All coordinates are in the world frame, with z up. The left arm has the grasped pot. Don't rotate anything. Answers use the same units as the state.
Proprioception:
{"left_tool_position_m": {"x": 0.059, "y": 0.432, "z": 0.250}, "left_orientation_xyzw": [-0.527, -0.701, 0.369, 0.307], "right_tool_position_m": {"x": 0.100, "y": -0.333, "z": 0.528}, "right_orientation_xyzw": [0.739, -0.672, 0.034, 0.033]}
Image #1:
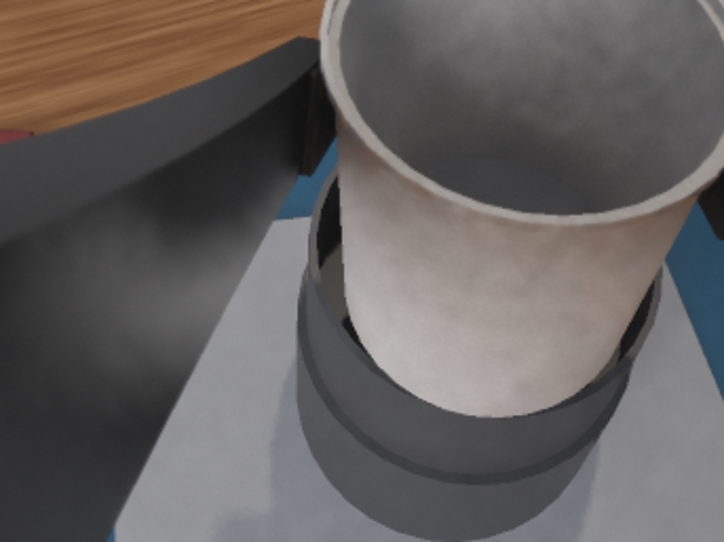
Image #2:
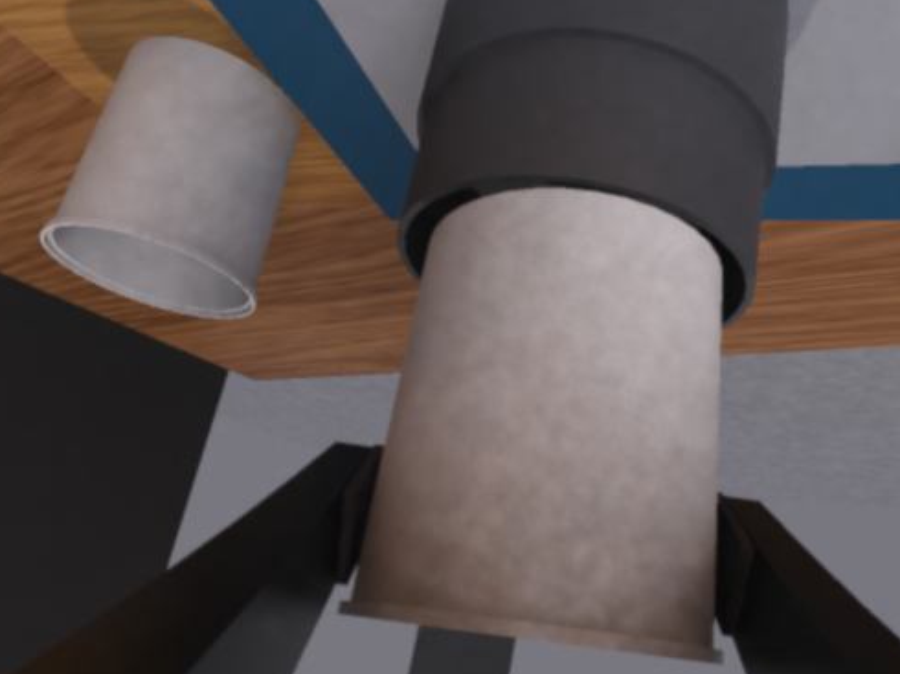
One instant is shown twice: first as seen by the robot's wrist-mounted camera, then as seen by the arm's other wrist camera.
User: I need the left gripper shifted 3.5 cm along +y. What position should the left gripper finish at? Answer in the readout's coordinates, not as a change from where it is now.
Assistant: {"x": 0.059, "y": 0.467, "z": 0.250}
